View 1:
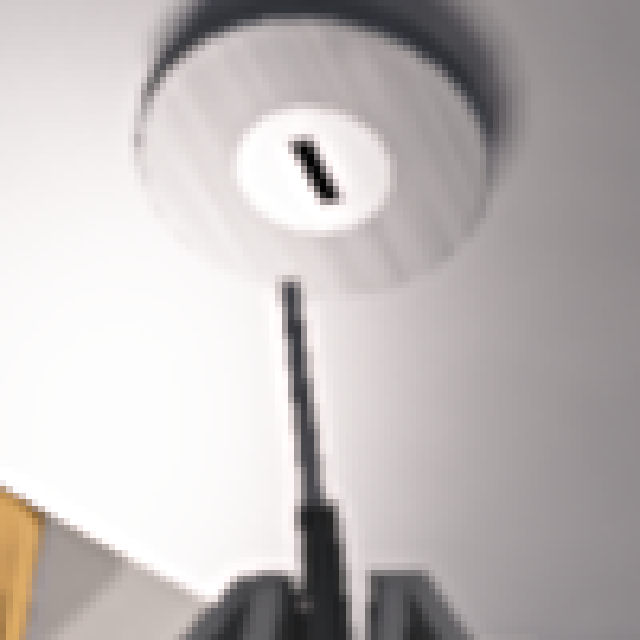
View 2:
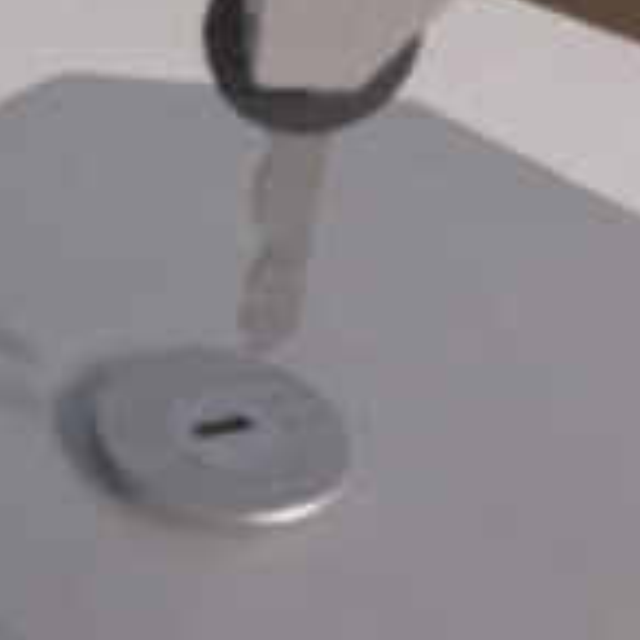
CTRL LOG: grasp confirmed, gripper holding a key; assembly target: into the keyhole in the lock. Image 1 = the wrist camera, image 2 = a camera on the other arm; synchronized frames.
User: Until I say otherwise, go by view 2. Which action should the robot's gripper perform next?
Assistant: Swing the key's rear end 5 degrees right and 7 degrees closer to the camera, pivoting on its tip. Twist it 21 degrees counterclockwise, as seen from its rear end. Move the key 2 mm left and 1 mm farther from the camera. Then guide it straight in.
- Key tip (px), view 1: (289, 287)
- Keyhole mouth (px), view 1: (315, 171)
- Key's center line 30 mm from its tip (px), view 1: (320, 573)
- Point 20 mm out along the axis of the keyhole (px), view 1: (299, 338)
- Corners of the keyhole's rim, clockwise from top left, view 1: (283, 140), (310, 133), (346, 200), (320, 207)
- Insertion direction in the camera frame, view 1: [-0.01, -0.81, 0.59]
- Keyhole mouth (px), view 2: (223, 427)
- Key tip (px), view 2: (259, 349)
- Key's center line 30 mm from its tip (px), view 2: (300, 103)
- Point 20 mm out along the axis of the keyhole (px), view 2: (258, 291)
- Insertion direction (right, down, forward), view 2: [-0.07, 0.79, 0.61]
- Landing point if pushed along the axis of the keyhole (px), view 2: (236, 435)
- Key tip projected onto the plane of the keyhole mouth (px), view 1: (300, 183)
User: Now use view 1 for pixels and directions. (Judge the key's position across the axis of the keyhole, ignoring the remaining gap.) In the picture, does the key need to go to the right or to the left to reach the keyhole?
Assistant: It needs to go to the right.
